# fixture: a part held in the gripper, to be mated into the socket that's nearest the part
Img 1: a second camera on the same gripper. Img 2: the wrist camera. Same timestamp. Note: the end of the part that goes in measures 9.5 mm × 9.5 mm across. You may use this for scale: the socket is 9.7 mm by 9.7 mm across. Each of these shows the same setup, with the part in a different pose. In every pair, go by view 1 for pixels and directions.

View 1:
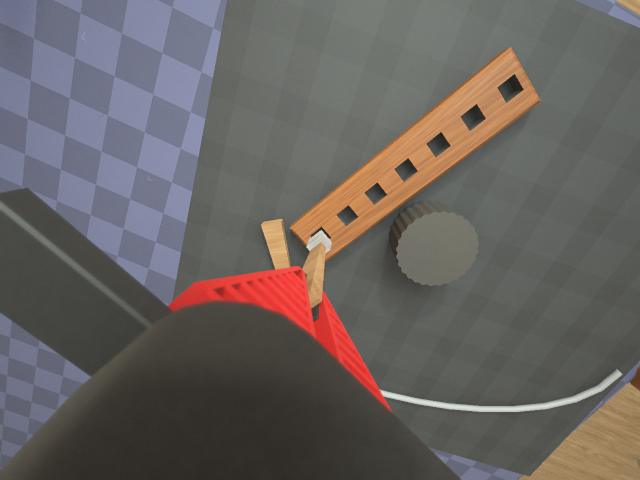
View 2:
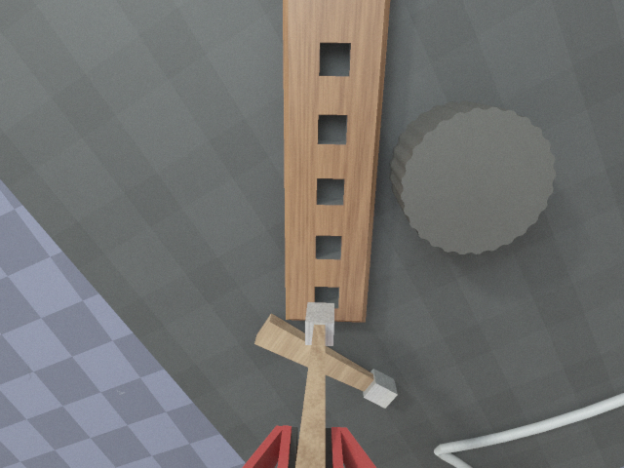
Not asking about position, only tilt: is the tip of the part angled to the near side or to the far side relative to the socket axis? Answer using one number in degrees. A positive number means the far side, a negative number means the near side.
-1.2

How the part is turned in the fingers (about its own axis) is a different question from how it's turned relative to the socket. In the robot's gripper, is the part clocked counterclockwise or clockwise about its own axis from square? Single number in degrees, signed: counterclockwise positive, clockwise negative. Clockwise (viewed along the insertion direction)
0.1

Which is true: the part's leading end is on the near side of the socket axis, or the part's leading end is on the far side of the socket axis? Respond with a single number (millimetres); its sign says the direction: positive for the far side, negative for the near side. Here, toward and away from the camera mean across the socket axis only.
-3.5
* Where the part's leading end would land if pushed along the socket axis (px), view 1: (321, 231)

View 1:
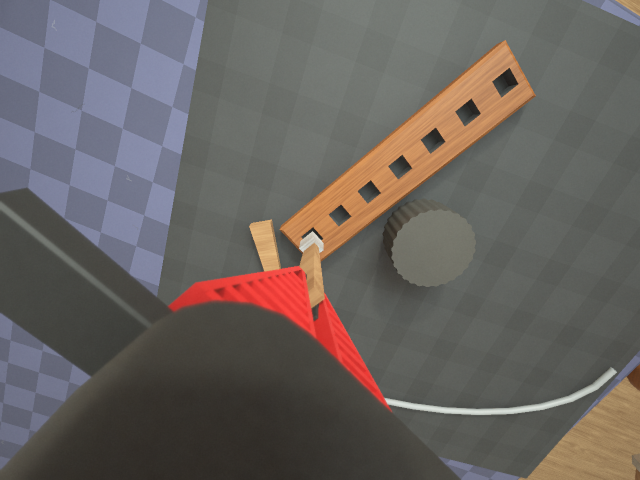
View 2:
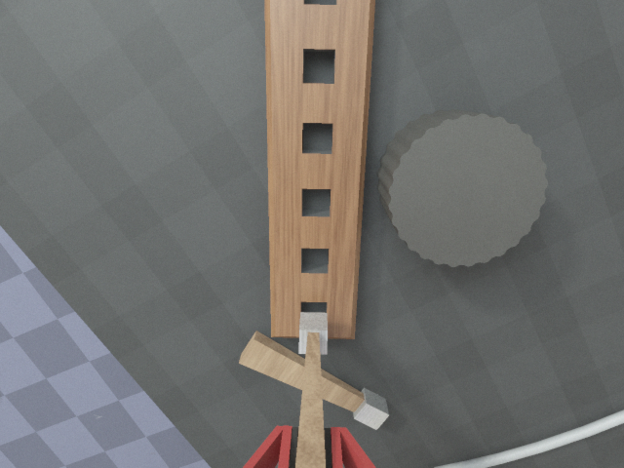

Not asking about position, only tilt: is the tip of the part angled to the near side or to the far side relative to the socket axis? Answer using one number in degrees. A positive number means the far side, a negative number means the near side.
0.0

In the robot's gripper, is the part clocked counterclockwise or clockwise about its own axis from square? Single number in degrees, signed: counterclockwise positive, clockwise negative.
0.0

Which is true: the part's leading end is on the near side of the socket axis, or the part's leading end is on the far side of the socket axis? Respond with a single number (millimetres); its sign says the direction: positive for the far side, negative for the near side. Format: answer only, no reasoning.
0.0
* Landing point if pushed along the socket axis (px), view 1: (312, 237)

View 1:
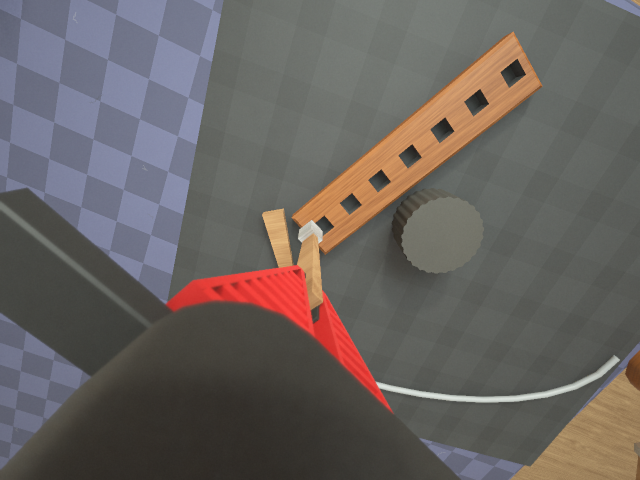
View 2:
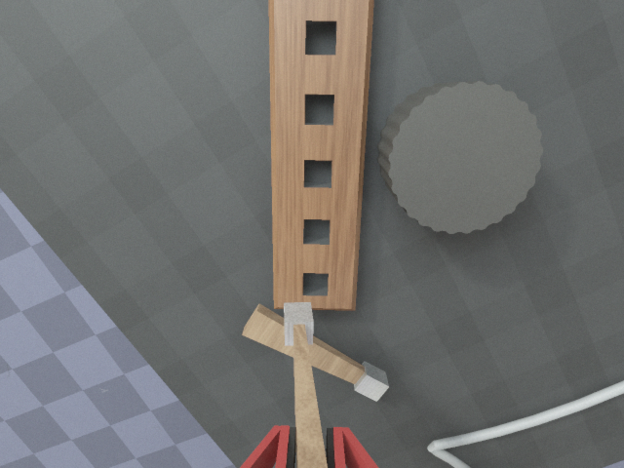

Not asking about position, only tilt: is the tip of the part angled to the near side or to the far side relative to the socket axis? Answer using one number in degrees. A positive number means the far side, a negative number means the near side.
-7.7

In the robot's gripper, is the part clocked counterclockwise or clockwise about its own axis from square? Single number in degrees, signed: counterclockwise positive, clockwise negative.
-0.3

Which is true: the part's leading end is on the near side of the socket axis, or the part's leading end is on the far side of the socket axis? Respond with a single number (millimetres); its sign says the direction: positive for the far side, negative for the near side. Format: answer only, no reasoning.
-1.8
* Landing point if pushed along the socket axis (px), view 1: (311, 222)

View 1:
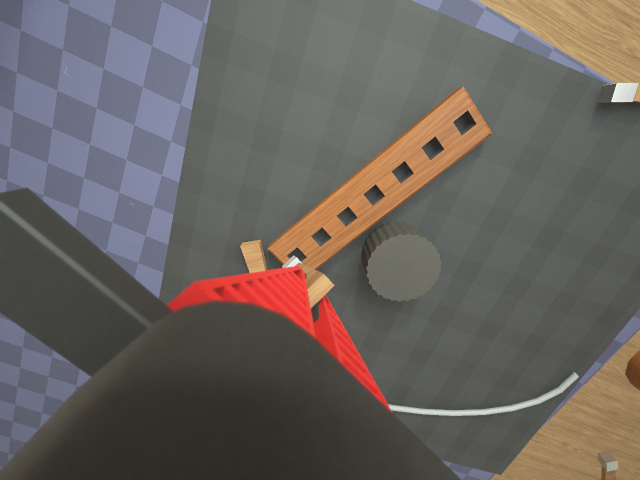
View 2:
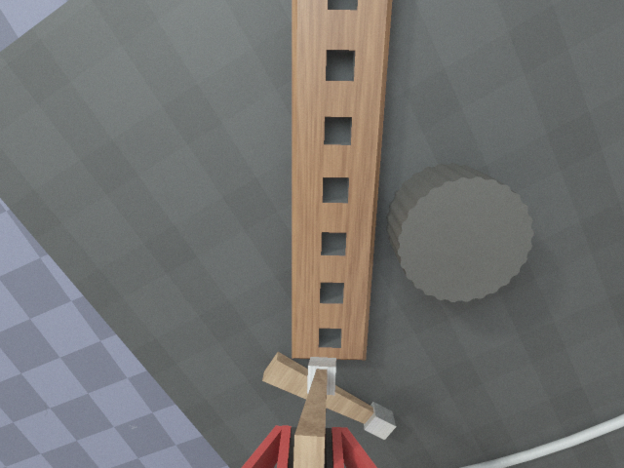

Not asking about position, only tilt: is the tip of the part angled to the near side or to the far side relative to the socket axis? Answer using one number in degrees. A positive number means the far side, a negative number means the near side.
19.1

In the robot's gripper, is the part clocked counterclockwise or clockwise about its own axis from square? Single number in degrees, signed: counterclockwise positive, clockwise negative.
-0.7

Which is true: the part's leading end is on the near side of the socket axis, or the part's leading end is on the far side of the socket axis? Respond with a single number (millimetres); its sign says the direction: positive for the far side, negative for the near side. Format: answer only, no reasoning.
-4.1
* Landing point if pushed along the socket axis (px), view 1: (296, 250)

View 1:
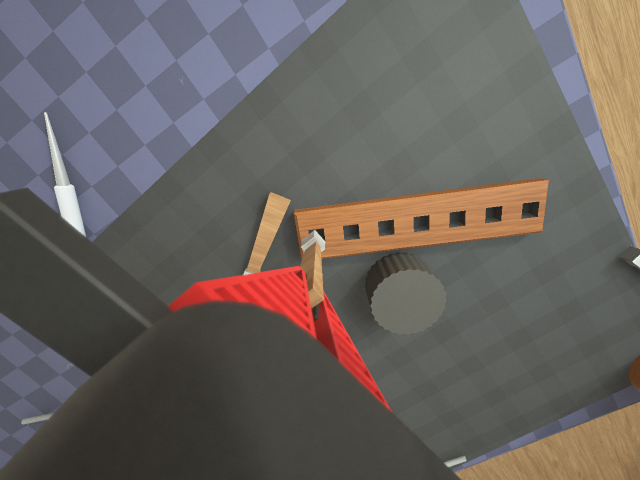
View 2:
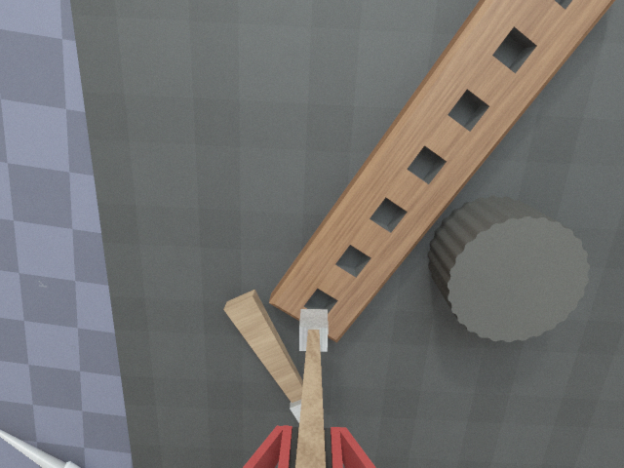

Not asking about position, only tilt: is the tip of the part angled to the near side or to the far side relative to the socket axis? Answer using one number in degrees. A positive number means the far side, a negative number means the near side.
-1.1

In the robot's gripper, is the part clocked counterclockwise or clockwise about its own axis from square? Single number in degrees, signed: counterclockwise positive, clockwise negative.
0.0

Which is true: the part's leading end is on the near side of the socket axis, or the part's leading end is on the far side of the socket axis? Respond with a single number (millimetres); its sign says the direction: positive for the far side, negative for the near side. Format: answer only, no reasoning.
-1.9
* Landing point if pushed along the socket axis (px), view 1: (314, 233)
